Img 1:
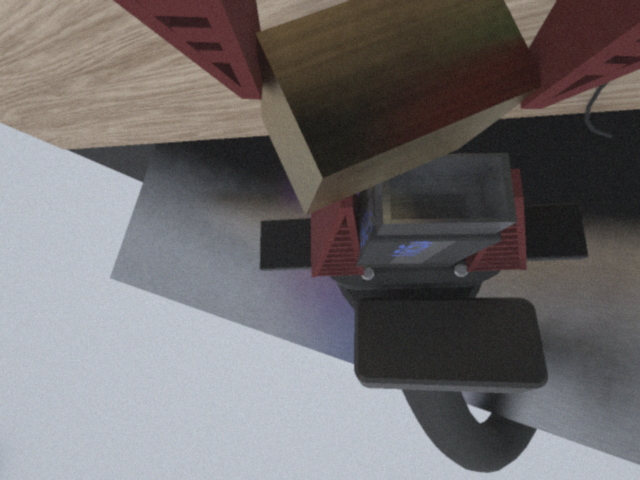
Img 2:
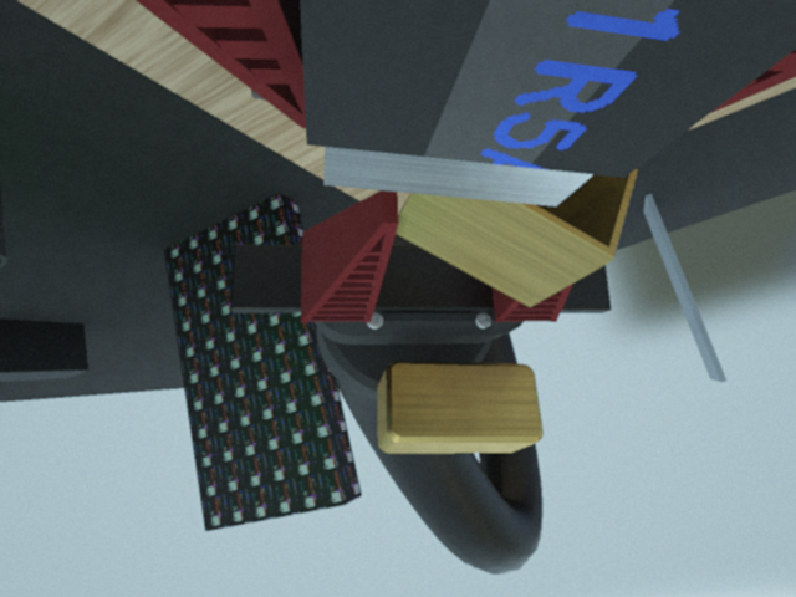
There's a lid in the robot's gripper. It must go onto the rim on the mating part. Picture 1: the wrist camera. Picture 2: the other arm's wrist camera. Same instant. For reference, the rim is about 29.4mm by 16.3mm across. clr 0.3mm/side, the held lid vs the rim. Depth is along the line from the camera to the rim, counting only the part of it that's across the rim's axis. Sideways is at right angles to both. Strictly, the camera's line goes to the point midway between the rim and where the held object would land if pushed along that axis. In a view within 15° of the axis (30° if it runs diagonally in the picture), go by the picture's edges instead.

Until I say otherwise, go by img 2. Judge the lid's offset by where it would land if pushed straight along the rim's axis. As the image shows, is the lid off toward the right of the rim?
Yes
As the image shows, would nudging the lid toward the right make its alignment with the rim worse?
Yes
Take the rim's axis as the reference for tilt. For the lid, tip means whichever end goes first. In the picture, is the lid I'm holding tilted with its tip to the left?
No
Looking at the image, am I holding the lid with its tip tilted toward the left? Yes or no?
No
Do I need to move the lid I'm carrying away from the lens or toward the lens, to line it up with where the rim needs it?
I need to move it toward the lens.
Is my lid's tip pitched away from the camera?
Yes.
